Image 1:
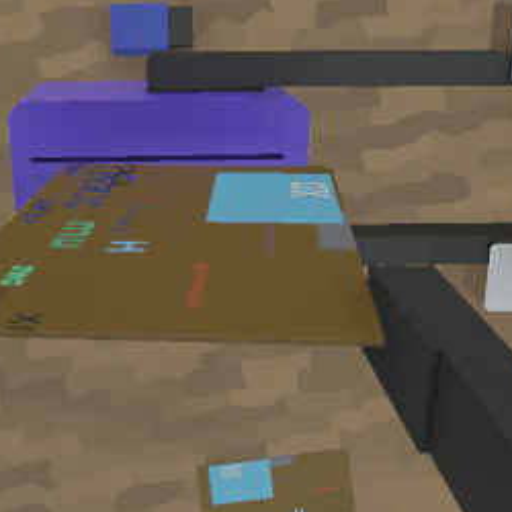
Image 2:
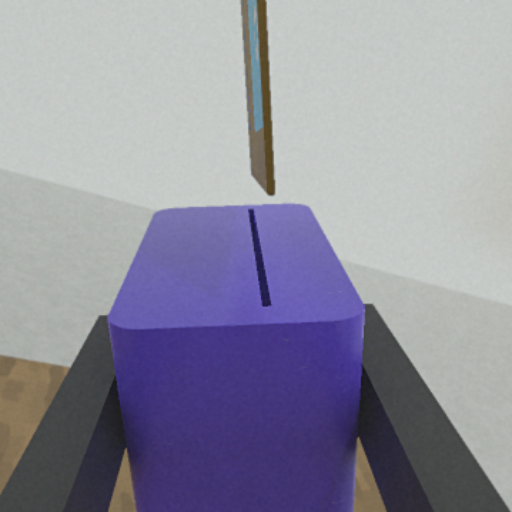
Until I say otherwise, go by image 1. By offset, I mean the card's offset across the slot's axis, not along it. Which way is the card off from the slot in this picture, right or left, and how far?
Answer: Right, 8 mm
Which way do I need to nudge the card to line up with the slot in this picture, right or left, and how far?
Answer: Left, 8 mm
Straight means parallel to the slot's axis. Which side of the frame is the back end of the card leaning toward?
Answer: Left
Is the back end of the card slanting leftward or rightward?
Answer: It slants leftward.
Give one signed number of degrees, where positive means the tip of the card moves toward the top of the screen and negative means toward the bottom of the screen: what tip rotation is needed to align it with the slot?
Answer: -2
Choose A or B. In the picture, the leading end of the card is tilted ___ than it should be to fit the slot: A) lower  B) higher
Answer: B
